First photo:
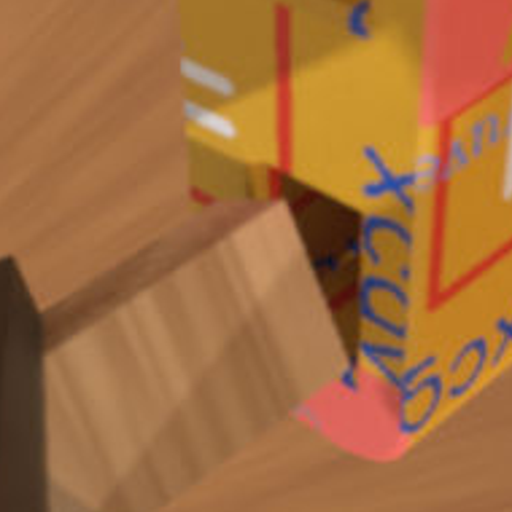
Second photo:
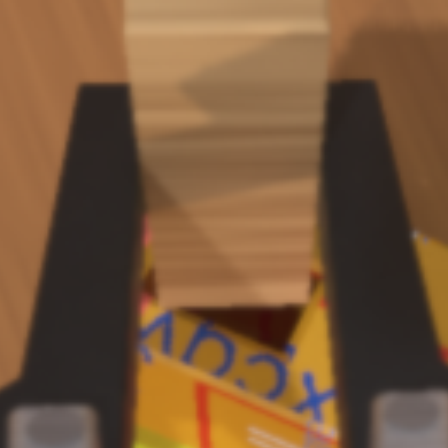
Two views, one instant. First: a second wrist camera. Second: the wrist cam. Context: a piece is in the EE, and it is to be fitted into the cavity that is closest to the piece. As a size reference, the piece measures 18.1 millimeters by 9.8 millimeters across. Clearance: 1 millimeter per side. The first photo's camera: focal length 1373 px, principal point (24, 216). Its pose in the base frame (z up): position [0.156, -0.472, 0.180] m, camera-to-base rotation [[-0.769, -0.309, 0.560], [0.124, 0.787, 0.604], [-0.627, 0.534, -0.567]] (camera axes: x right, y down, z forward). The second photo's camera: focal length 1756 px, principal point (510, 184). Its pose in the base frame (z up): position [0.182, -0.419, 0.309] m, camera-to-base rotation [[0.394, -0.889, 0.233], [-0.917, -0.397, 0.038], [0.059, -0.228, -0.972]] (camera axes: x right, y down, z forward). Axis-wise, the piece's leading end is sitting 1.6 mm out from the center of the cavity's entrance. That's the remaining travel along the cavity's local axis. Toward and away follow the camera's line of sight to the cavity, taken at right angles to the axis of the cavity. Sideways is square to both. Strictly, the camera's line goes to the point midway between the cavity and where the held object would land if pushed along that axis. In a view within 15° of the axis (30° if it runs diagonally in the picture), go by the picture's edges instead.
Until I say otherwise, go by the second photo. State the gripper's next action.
Roll the piece 27° clockwise, as seen from its tail end. Then push it straight in.
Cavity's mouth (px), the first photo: (302, 274)
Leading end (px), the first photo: (287, 279)
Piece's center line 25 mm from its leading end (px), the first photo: (92, 413)
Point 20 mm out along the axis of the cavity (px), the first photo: (154, 379)
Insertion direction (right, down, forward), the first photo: [0.77, -0.46, 0.44]
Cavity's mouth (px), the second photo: (231, 278)
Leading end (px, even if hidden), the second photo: (233, 270)
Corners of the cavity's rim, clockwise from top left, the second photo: (179, 208), (323, 271), (283, 351), (136, 286)
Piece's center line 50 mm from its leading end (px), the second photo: (229, 81)
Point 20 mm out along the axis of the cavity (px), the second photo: (229, 217)
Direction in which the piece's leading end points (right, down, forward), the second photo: [-0.13, 0.42, 0.90]
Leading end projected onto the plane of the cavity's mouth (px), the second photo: (233, 274)
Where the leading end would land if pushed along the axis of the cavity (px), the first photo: (298, 271)
